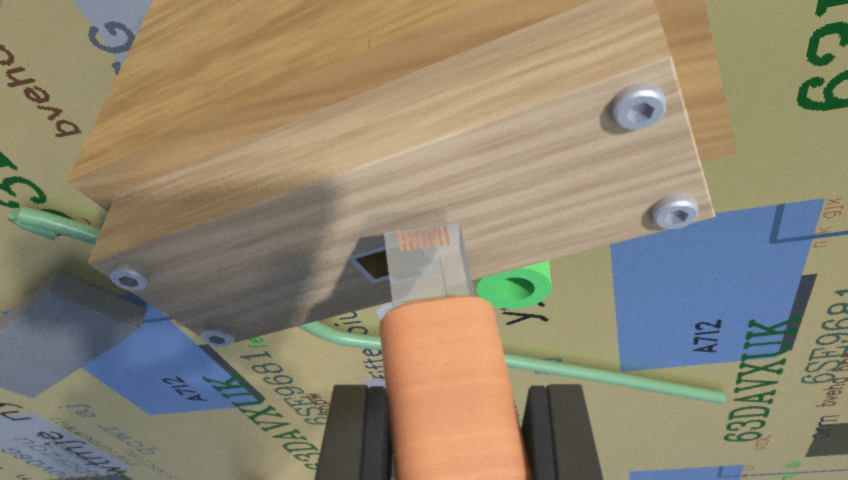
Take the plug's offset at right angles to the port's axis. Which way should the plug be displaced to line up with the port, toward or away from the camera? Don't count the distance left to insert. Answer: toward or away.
away

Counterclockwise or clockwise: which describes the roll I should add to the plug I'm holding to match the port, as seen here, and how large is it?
Counterclockwise, 25°.

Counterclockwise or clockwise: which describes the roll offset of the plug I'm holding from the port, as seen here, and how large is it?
Clockwise, 25°.

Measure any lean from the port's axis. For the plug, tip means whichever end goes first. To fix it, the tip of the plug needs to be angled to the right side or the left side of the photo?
It needs to be angled to the right side.

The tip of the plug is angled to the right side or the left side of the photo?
It is angled to the left side.

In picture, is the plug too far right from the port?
Yes
